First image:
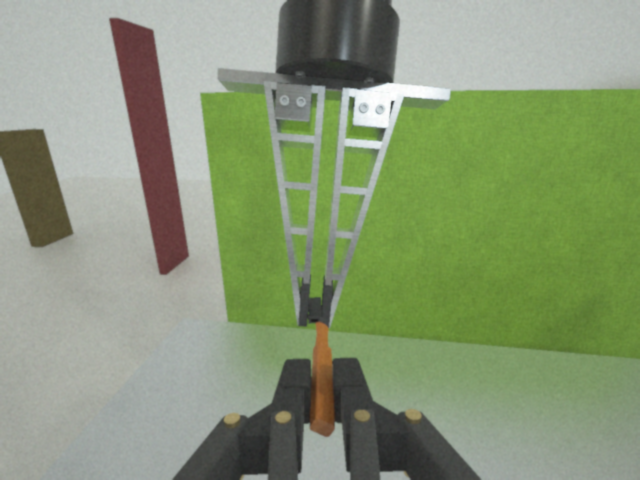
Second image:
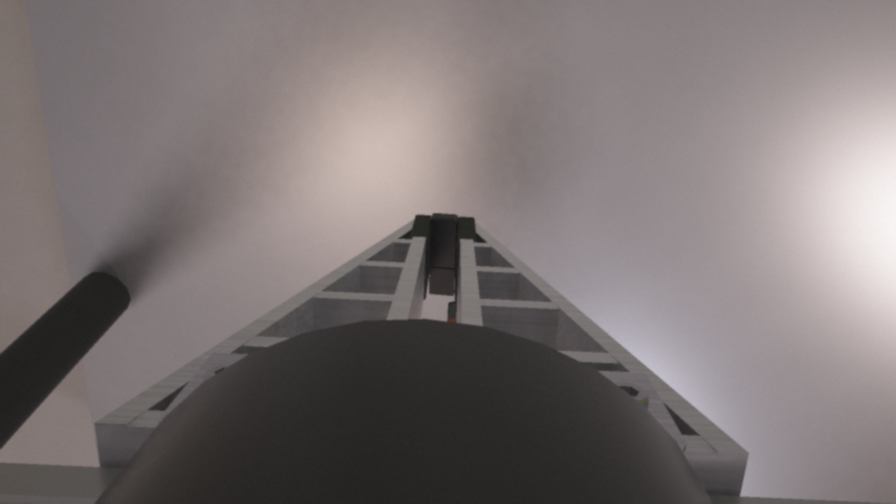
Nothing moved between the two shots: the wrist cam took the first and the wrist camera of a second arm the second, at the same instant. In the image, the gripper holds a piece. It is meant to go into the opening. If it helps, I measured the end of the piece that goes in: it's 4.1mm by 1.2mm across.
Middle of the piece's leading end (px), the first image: (322, 318)
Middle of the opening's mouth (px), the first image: (314, 320)
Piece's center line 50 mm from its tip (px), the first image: (322, 384)
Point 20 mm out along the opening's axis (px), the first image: (314, 341)
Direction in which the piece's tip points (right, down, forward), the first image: [0.01, -0.28, 0.96]
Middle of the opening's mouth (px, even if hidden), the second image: (442, 292)
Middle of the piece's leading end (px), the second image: (454, 302)
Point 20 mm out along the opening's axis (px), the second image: (440, 350)
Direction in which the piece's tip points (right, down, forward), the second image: [0.04, -0.90, -0.44]
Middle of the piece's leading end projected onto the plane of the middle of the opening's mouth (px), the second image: (454, 296)
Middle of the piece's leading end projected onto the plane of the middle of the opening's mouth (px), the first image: (322, 317)

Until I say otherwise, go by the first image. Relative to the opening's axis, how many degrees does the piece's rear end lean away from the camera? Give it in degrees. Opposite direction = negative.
0.0

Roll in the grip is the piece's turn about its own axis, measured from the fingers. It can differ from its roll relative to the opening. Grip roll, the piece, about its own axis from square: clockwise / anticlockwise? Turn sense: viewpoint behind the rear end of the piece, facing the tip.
Clockwise

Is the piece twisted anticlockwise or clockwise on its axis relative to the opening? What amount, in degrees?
Unclear from this view: probably between 36.0° clockwise and 2.0° clockwise. A closer look or another angle would help.

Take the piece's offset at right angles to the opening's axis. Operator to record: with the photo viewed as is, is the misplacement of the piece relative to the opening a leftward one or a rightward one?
Rightward

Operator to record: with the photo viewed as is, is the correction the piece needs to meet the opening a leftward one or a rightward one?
Leftward

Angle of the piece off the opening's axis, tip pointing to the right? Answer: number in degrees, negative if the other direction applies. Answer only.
0.8

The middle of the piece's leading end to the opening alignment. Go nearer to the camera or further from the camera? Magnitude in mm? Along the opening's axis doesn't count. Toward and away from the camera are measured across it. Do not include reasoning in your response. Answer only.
Further, 2 mm

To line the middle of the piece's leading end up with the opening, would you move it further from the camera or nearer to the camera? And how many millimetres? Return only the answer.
Further, 2 mm

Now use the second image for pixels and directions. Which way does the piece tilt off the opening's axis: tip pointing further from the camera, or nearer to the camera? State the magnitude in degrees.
0.0°

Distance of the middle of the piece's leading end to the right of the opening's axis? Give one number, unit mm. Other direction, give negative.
4

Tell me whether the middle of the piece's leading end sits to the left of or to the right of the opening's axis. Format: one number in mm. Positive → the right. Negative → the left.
4
